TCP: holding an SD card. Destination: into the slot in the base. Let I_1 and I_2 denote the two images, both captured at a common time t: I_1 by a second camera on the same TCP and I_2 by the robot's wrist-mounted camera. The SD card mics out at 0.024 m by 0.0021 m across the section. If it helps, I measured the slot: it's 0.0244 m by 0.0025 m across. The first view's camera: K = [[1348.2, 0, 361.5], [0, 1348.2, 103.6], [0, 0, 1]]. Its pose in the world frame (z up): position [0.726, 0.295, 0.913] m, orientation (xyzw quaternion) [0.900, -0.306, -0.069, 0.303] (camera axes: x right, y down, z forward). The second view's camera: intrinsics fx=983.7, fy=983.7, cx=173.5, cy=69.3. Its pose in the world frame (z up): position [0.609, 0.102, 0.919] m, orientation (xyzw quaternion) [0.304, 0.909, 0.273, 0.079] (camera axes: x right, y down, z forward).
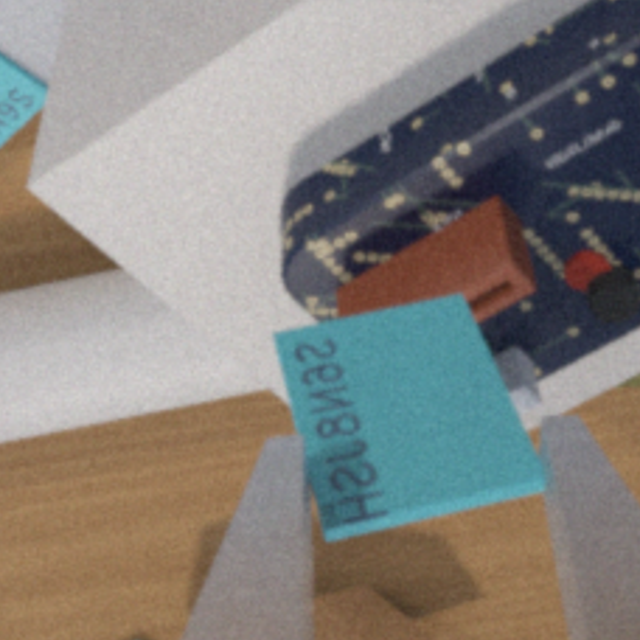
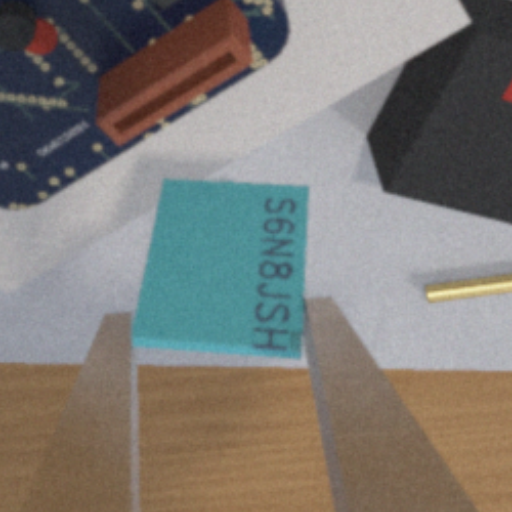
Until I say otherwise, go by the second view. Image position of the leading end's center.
x=235, y=185

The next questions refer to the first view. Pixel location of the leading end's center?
x=368, y=318

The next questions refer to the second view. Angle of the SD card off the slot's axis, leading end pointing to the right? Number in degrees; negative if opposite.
10

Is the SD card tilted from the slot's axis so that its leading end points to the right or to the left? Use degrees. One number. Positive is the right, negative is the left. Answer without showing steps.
10

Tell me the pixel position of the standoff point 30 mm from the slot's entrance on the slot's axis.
x=178, y=214

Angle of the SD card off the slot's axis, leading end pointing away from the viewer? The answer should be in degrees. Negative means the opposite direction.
-5

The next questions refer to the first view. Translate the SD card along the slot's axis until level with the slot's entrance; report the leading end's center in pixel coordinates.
x=363, y=264

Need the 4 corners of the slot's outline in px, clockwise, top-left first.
x=359, y=362, x=507, y=279, x=517, y=289, x=370, y=371

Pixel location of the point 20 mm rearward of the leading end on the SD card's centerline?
x=409, y=430

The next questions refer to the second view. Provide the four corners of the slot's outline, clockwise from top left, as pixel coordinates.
x=111, y=124, x=229, y=50, x=238, y=61, x=120, y=134

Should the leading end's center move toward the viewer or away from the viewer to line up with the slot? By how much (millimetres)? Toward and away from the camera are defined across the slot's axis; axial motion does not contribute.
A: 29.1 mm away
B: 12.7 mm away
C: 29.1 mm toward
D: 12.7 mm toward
D

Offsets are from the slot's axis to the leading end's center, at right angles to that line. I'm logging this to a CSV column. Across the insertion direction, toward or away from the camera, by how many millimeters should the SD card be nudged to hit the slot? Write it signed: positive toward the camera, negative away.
12.7

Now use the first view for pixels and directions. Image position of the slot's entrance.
x=437, y=326

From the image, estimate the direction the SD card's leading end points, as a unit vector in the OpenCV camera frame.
[-0.22, -0.49, 0.85]

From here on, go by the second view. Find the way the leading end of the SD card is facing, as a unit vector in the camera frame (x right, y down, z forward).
[0.14, -0.62, 0.77]

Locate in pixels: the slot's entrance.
x=173, y=93

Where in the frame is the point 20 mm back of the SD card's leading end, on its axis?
x=223, y=281

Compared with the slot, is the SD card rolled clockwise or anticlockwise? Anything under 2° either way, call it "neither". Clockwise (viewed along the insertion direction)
clockwise

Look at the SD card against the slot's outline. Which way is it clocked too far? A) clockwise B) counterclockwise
A

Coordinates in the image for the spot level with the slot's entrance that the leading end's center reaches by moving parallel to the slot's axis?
x=231, y=149

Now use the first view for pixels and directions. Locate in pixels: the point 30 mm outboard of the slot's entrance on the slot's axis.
x=464, y=511
